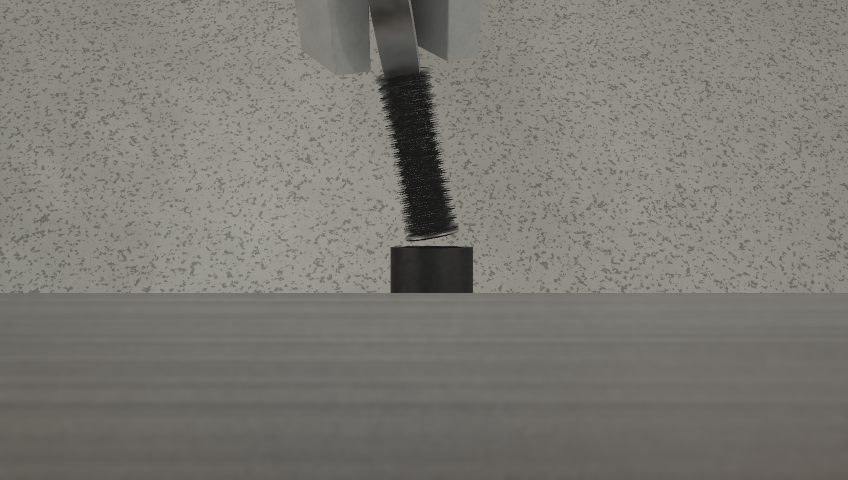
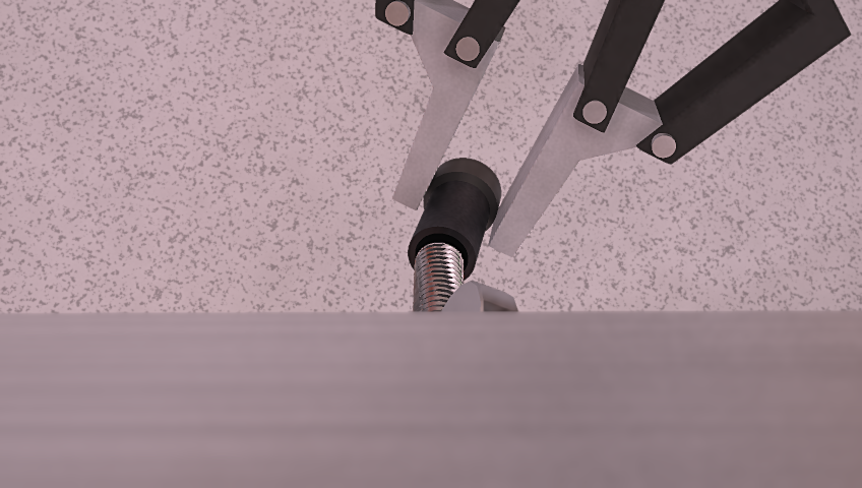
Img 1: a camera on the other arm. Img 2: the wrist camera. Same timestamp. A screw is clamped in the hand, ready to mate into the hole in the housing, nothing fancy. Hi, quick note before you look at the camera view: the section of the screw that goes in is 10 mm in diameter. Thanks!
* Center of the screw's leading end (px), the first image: (432, 236)
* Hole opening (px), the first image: (431, 247)
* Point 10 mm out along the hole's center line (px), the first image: (431, 189)
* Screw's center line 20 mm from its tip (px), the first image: (411, 121)
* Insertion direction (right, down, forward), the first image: [0.00, 1.00, 0.01]
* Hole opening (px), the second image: (441, 256)
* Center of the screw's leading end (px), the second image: (438, 261)
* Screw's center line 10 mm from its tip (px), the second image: (438, 289)
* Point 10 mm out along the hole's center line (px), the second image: (431, 283)
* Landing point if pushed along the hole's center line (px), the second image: (440, 256)
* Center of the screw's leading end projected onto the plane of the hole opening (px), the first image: (432, 247)

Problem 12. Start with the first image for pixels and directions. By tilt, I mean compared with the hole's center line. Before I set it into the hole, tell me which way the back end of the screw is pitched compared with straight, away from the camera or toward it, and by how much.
Toward the camera by 4.5°
